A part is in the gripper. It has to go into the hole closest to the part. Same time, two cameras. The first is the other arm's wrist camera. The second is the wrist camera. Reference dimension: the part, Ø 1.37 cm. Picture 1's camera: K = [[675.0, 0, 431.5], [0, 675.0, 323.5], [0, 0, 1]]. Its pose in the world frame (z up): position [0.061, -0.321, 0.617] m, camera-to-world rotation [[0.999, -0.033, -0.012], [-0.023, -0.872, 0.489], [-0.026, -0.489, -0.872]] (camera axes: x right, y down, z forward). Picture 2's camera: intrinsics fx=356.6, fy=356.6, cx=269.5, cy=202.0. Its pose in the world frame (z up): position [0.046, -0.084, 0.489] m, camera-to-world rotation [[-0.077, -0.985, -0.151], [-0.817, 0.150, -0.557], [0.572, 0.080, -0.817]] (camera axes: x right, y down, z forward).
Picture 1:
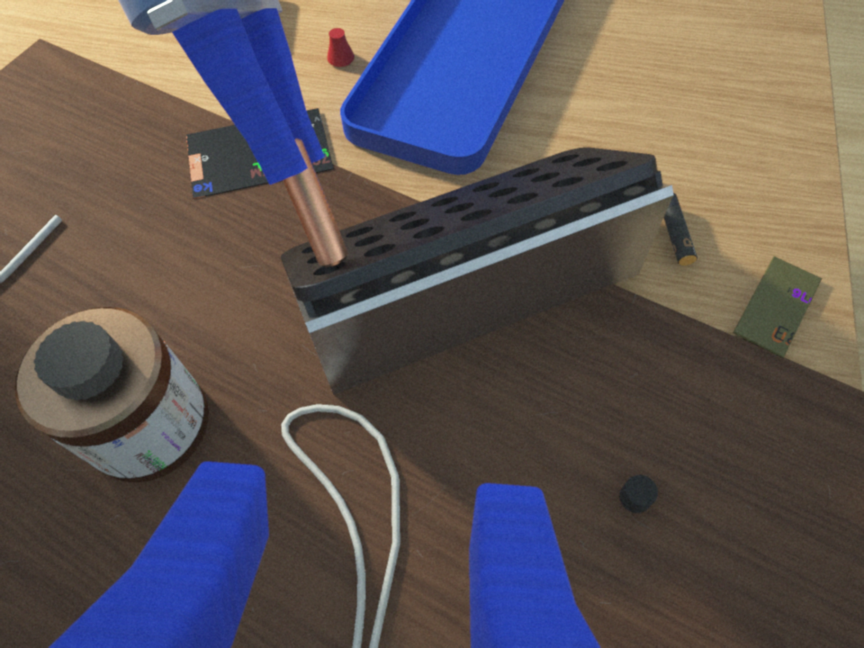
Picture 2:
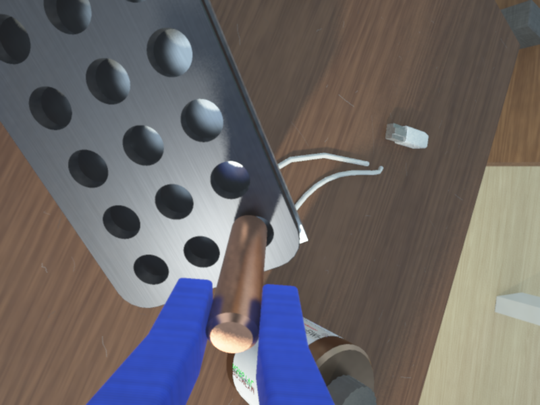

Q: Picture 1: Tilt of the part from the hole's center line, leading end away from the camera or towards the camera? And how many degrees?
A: 1° towards
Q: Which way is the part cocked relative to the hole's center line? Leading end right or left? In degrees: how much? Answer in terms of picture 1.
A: 3° right
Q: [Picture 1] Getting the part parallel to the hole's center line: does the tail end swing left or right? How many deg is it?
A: 3° right
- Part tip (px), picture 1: (335, 261)
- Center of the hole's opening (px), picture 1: (329, 268)
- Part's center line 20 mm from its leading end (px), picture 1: (317, 219)
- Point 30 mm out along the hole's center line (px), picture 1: (305, 202)
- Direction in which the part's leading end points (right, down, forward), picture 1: [0.33, 0.87, 0.36]
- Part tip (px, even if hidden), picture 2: (249, 228)
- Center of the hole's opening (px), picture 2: (255, 233)
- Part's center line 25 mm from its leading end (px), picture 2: (243, 268)
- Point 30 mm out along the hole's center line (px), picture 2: (248, 277)
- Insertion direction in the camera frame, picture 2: [0.03, -0.39, 0.92]
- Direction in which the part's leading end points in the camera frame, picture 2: [0.03, -0.44, 0.90]
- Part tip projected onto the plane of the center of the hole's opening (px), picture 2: (249, 226)
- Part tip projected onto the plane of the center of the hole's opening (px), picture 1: (336, 265)
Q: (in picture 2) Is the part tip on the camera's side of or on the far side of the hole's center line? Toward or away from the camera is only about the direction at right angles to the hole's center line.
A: Camera's side
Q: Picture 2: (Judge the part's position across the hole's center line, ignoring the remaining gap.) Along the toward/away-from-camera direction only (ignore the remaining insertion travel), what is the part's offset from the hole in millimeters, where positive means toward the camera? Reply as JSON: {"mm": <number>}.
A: {"mm": 2.4}
